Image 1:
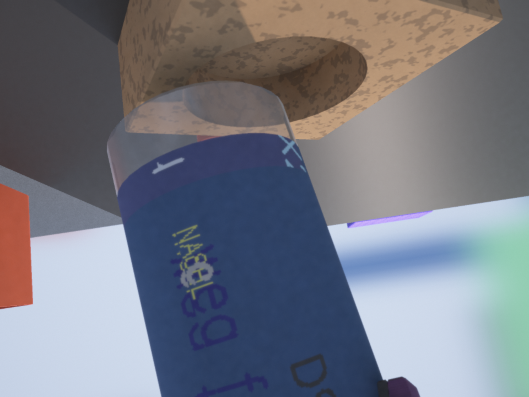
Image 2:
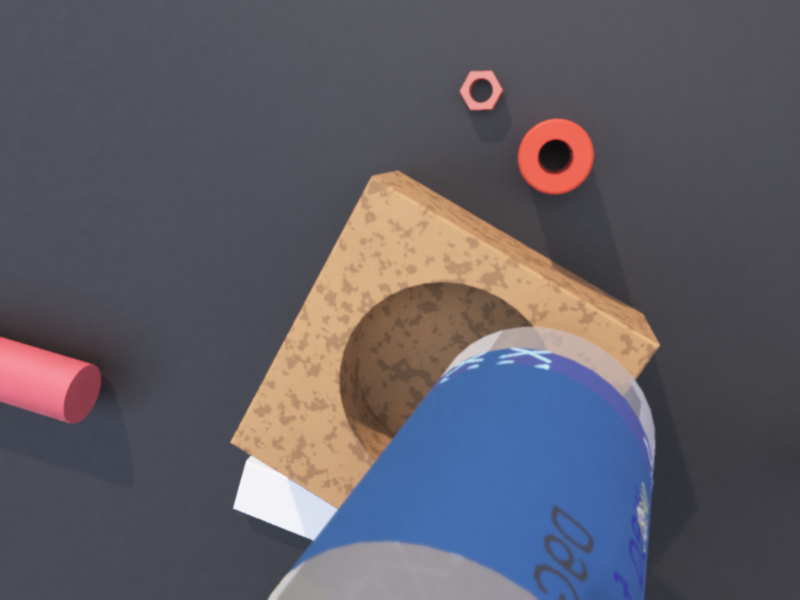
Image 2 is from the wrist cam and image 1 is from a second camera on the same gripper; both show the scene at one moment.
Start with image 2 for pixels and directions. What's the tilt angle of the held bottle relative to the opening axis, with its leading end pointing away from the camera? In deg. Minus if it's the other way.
-7
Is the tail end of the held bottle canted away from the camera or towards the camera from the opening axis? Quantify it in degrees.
away, 7°
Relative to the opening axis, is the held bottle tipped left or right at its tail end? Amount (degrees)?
left, 8°
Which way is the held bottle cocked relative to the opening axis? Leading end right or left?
right
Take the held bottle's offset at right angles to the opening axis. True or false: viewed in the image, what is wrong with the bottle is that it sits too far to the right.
True
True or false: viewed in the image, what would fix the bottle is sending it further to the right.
False
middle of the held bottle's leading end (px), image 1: (198, 131)
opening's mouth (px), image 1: (274, 91)
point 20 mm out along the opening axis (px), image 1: (285, 154)
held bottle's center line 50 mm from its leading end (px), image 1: (248, 302)
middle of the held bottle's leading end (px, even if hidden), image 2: (540, 427)
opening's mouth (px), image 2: (444, 389)
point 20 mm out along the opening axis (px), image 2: (432, 418)
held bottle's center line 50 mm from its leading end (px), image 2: (488, 556)
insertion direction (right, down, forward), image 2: [0.19, -0.21, 0.96]
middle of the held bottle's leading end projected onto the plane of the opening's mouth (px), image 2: (540, 411)
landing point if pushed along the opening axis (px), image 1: (193, 97)
